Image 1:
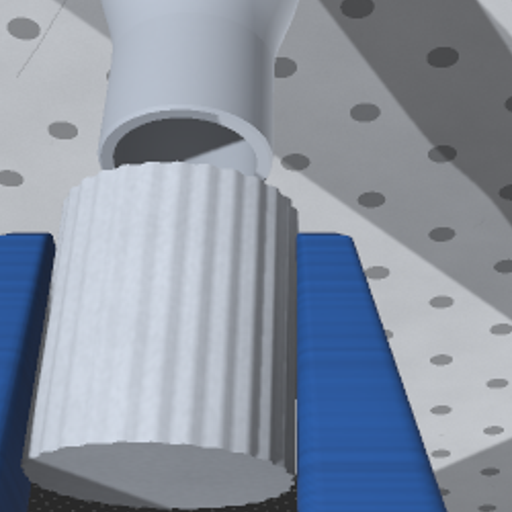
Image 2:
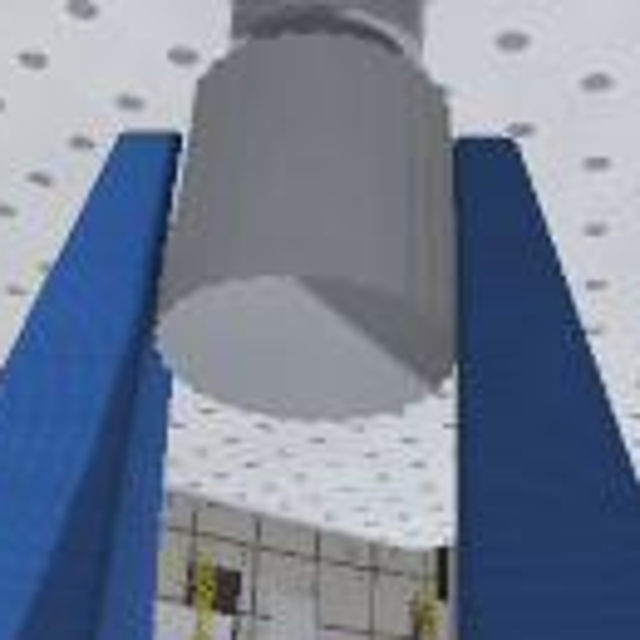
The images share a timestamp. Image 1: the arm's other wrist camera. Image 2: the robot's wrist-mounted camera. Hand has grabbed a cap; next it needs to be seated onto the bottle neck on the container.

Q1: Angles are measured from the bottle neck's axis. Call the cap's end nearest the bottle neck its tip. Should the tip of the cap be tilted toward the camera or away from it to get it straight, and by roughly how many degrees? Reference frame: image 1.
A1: Away from the camera, 8°

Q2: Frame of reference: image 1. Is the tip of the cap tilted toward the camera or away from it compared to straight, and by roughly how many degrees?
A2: Toward the camera, 8°

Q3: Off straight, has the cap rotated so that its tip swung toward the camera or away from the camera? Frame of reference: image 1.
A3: Toward the camera
